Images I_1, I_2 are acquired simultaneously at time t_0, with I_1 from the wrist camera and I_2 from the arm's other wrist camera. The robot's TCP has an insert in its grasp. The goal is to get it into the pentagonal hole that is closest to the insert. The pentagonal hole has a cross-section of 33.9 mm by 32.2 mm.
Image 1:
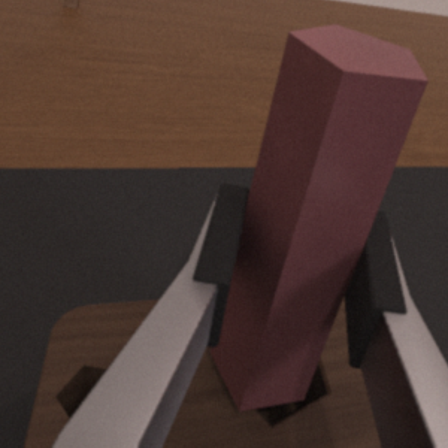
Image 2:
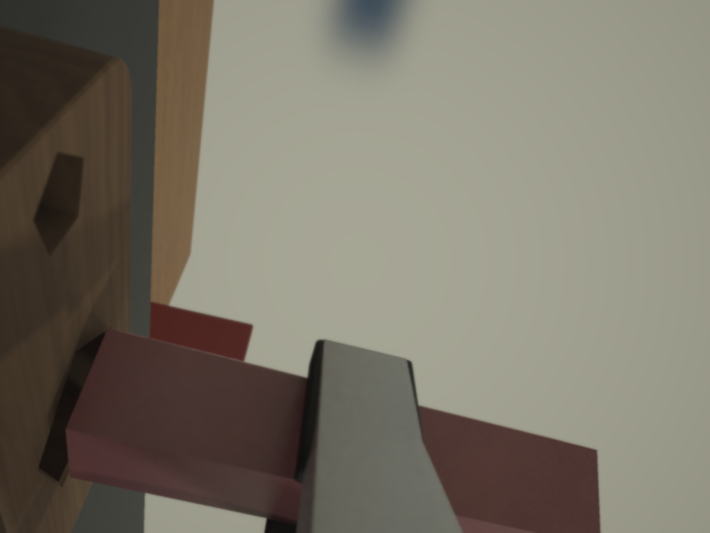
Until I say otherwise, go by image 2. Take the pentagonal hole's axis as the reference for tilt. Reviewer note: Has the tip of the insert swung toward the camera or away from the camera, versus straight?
The tip has swung 2° toward the camera.

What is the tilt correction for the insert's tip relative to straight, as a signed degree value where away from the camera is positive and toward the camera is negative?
+2°

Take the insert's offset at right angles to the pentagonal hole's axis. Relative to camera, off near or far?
Near

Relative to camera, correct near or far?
Far

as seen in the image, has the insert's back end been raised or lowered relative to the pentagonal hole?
it's been lowered.

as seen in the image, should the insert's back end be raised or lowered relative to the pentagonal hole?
it should be raised.

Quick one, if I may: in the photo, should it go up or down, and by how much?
Down, 3.0 mm
